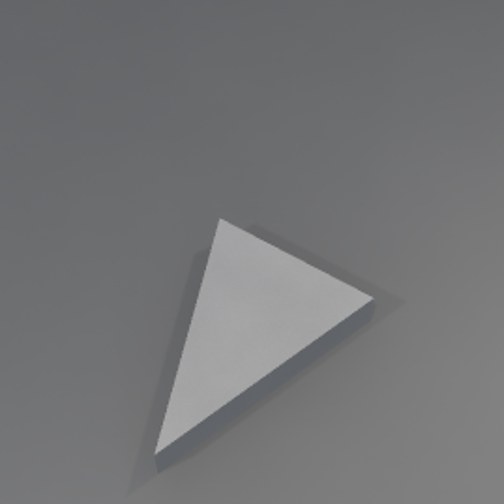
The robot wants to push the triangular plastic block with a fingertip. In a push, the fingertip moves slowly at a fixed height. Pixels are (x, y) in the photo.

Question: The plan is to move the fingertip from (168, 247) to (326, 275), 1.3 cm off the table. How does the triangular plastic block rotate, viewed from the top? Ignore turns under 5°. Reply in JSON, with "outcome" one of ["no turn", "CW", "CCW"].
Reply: {"outcome": "CW"}
